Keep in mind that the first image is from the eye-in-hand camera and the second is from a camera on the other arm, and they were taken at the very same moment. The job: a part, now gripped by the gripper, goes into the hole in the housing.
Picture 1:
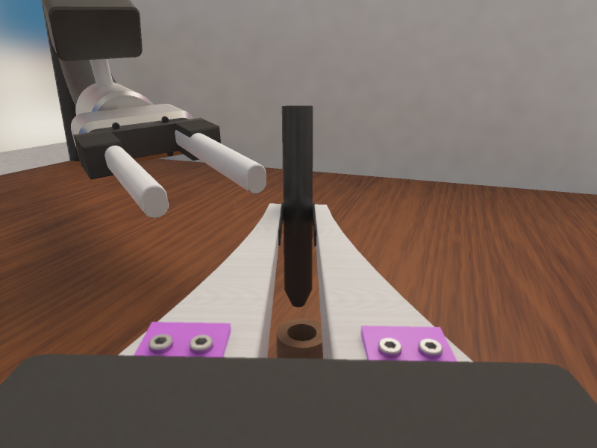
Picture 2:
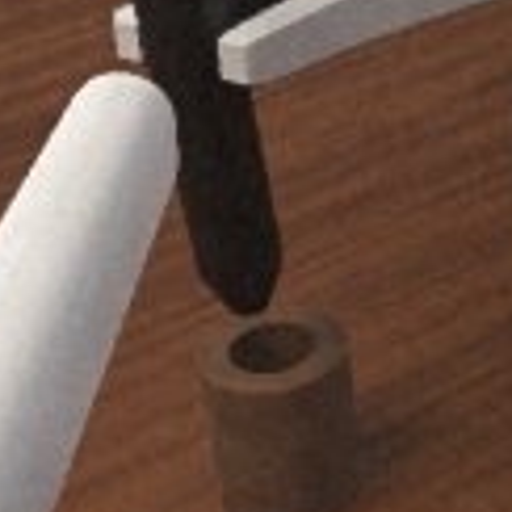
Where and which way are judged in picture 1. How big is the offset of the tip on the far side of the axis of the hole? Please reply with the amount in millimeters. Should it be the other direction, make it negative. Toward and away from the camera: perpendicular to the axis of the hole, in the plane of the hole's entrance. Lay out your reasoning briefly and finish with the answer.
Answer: Picture 1: tip at (298, 304), hole at (301, 332)
Picture 2: tip at (250, 304), hole at (272, 347)
Let g be the gap along the axis, d the offset away from picture 1's camera, and s the offset to the right in picture 1
s ≈ -1.9 mm
In picture 1 it looks 13.1 mm out along the axis: 0.83 g + 0.56 d = 13.1
In picture 2 it looks 7.2 mm out along the axis: 0.83 g - 0.4 d + 0.38 s = 7.2
Solving: g = 12.1 mm, d = 5.4 mm
Answer: 5.4
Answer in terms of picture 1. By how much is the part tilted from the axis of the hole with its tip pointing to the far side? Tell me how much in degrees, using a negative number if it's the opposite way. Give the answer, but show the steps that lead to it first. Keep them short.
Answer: If it were straight, the part would be seen about 60° from end-on
It's seen about 65° from end-on
Its back end leans 65 - 60 = 5° to the far side, so its tip points to the near side
Answer: -5
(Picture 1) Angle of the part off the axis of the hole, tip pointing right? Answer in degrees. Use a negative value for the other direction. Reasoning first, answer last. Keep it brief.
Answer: Tip at (298, 304)
50 mm back along its center line: (297, 203)
If it were straight, that would be at (299, 205)
The difference has a component of 1.5 px left
At about 2.23 px/mm, that's 1.5 / 2.23 = 0.7 mm
Its back end leans asin(0.7 / 50) = 1° that way, so its tip points right
Answer: 1
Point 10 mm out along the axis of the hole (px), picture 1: (302, 314)
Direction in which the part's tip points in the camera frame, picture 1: [0.00, 0.97, 0.26]
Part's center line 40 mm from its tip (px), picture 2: (200, 81)
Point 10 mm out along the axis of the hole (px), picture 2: (264, 295)
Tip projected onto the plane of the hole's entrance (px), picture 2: (260, 368)
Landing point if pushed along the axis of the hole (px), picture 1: (298, 325)
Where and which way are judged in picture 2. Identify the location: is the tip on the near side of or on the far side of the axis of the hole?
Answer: Near side
